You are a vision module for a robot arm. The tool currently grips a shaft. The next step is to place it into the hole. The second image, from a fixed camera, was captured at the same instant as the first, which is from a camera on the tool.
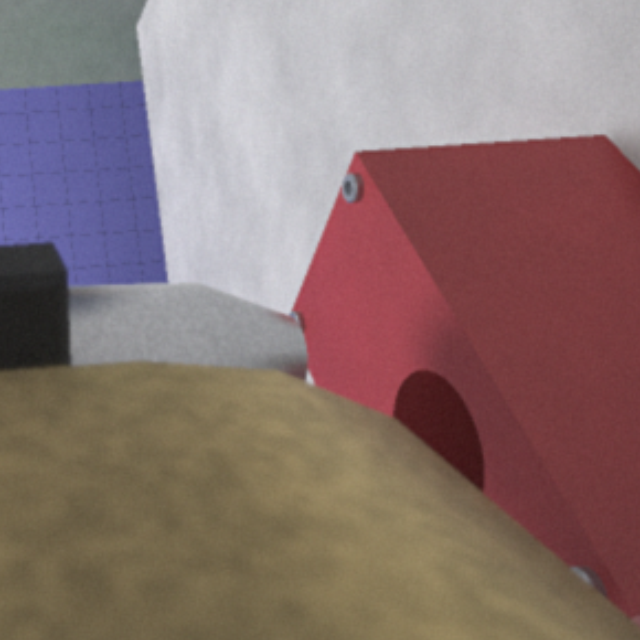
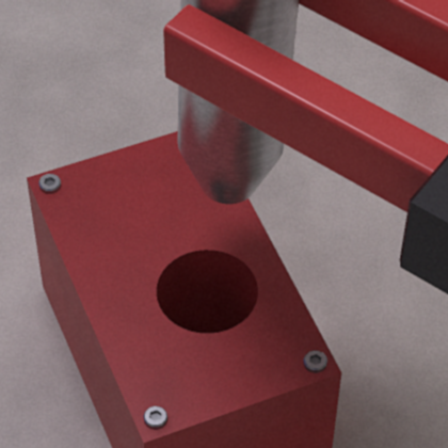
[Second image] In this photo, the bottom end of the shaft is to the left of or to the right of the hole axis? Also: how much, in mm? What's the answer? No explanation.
5.6 mm right

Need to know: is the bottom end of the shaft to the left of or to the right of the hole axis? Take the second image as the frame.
right

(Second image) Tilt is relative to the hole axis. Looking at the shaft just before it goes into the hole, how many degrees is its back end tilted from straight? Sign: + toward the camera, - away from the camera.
-2°

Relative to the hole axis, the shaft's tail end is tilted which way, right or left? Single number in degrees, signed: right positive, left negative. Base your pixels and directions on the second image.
2

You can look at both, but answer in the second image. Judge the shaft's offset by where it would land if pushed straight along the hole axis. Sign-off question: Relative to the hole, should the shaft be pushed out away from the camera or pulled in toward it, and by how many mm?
In toward the camera, 17.9 mm
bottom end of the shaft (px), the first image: [289, 356]
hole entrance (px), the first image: [434, 446]
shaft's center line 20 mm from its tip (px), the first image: [183, 359]
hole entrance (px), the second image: [207, 290]
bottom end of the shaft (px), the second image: [228, 182]
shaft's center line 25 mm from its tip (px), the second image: [232, 119]
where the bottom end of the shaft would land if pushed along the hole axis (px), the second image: [227, 239]
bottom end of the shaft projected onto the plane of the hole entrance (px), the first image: [424, 345]

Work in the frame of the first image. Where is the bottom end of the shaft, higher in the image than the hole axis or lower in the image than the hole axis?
higher

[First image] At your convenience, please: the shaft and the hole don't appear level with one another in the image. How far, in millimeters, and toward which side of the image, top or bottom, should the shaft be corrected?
Toward the bottom, 18.6 mm

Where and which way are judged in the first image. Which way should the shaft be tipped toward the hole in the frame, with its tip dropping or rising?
rising
